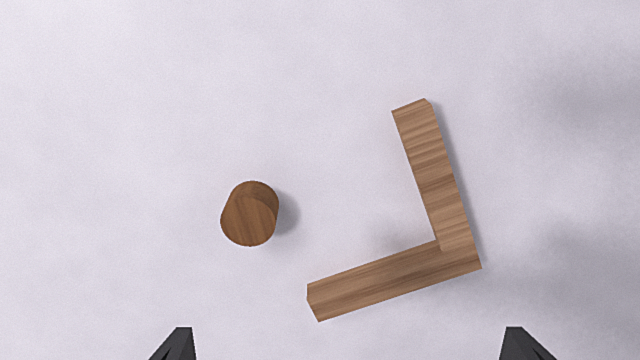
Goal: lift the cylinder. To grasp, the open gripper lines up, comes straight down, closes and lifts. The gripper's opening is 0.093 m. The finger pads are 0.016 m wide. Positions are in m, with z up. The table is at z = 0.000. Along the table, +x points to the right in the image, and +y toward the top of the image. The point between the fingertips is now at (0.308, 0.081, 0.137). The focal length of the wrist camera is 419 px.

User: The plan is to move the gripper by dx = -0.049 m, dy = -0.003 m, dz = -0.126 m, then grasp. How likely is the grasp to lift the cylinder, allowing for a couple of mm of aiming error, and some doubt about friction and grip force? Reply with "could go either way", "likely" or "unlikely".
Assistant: could go either way

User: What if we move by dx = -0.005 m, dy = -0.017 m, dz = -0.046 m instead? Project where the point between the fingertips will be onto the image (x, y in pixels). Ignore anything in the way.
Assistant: (327, 295)

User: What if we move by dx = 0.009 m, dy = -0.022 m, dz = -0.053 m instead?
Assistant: (358, 295)

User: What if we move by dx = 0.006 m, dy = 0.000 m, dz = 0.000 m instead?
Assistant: (369, 347)

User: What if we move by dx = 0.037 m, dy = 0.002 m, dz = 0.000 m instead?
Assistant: (472, 342)
